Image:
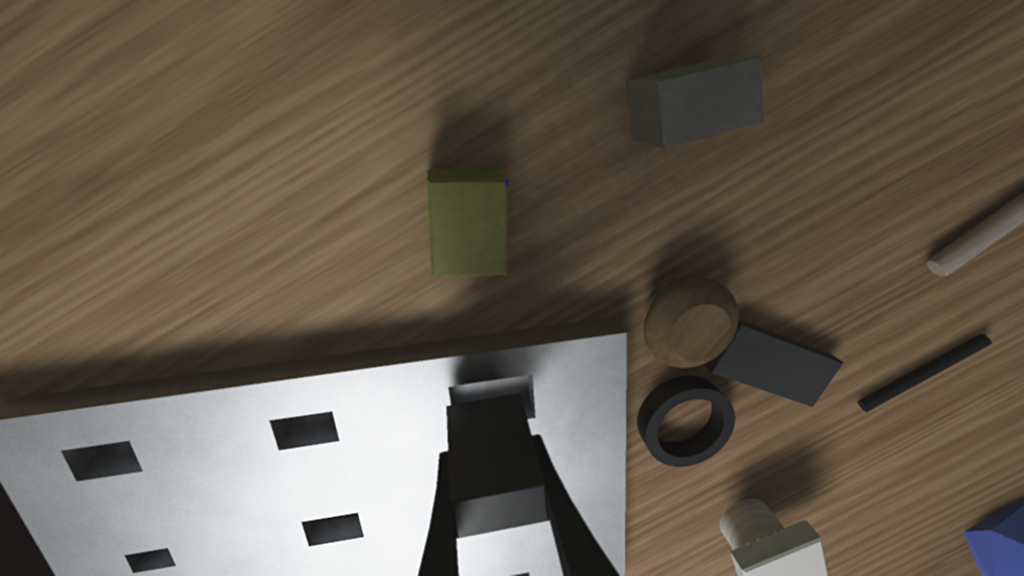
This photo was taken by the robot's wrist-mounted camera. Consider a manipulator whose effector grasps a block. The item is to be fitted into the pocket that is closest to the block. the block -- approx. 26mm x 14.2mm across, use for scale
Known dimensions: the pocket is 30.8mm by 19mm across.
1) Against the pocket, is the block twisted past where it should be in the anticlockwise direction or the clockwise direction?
anticlockwise
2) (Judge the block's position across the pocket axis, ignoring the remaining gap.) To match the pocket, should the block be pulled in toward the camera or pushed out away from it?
Pushed out
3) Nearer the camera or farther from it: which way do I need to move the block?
Farther from it.
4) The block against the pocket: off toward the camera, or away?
toward the camera
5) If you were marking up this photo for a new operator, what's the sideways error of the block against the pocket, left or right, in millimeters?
Left, 3.3 mm
